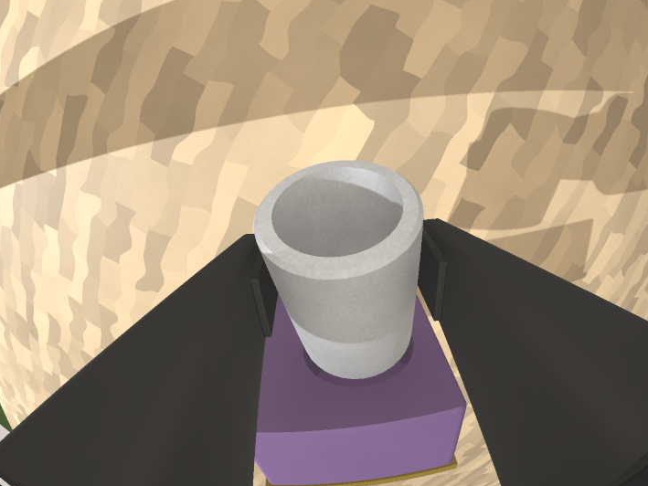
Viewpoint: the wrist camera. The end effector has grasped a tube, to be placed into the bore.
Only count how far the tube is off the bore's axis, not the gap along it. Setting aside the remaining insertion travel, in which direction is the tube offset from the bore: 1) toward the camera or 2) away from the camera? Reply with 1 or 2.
1
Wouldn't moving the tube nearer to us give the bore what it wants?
No
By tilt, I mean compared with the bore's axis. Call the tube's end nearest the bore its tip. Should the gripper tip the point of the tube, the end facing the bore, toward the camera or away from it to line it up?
Toward the camera
